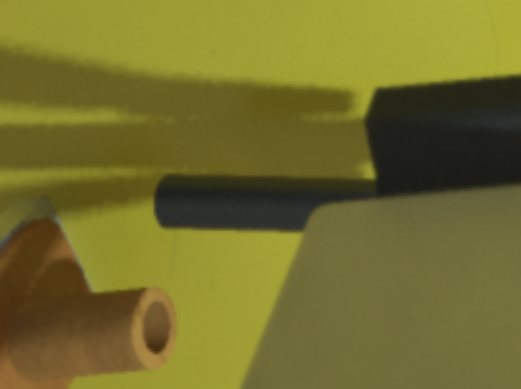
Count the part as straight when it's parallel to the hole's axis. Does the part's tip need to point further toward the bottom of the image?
Yes

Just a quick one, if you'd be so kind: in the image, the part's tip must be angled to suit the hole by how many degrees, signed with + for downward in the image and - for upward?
+7°

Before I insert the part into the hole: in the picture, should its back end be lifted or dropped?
Lifted

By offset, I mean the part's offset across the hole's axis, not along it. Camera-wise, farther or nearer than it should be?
Nearer

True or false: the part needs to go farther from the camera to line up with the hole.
True

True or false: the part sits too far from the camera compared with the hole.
False

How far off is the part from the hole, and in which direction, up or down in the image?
26.5 mm up

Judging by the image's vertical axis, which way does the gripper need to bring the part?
Down
